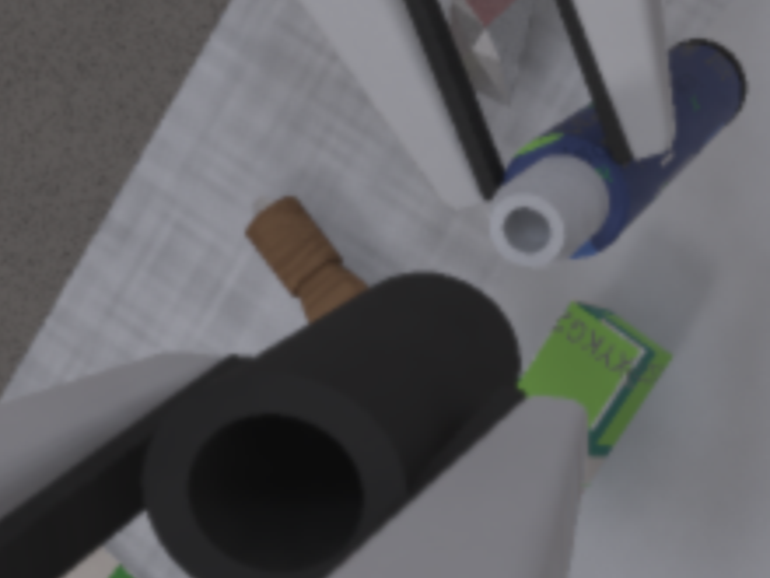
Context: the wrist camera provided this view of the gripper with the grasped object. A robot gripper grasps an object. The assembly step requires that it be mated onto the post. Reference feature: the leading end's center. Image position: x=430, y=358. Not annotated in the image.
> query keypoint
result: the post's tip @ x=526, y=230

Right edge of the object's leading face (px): x=521, y=355
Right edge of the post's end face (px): x=564, y=230
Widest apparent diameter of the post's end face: 78 px
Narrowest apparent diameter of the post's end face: 69 px
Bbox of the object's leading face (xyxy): [337, 271, 521, 443]
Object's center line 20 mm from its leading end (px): x=373, y=408
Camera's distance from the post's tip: 18.3 cm
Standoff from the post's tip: 30.8 mm
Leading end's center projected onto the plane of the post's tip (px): x=526, y=270

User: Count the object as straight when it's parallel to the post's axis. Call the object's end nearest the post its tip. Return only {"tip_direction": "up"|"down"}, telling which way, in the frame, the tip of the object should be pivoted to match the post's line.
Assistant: {"tip_direction": "up"}

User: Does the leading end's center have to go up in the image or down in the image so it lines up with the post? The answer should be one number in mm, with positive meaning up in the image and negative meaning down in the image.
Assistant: 4.3
